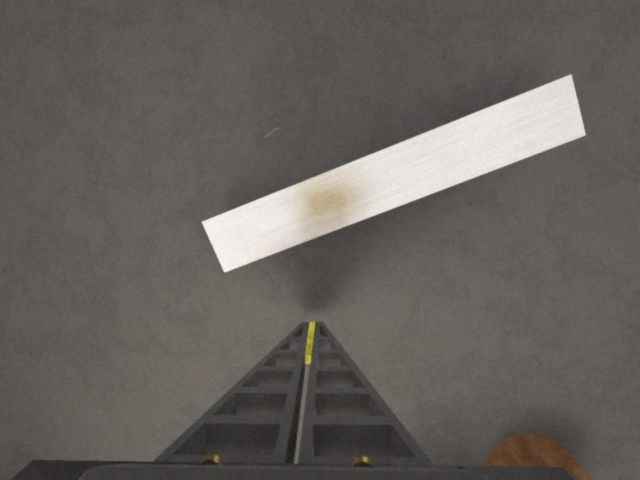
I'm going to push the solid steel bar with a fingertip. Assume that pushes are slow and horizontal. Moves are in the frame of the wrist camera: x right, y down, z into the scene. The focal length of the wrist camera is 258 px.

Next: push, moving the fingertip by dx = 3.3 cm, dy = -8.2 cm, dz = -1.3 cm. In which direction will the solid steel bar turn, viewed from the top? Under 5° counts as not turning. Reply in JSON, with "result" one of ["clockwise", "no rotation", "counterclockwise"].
{"result": "clockwise"}
